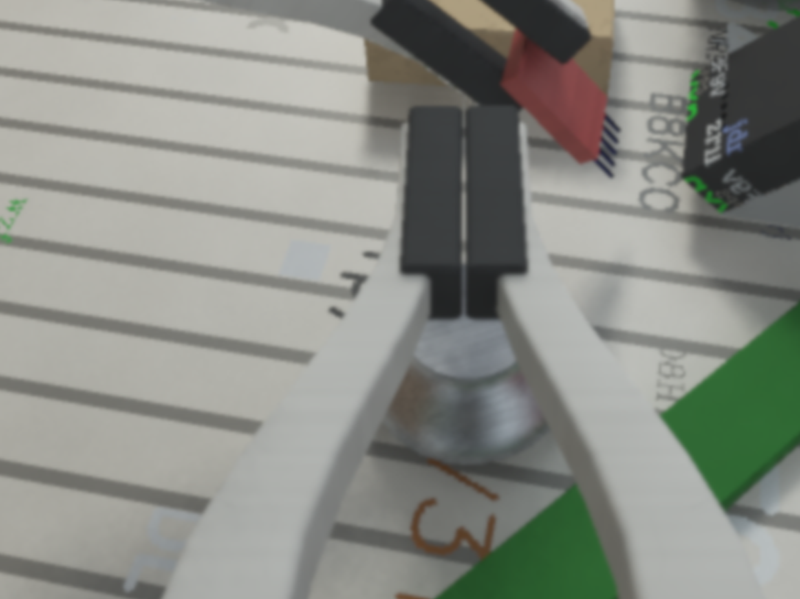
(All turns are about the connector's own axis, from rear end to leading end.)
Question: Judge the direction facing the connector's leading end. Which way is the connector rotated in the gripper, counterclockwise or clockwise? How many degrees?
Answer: counterclockwise, 25°
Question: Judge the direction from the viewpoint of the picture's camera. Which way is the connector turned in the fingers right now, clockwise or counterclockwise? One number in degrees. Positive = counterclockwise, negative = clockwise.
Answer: -25
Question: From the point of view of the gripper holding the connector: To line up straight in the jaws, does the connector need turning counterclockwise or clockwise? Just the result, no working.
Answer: counterclockwise
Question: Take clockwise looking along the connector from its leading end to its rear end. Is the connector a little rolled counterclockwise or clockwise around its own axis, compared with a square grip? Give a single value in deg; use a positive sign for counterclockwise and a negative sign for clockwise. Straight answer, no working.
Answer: 25
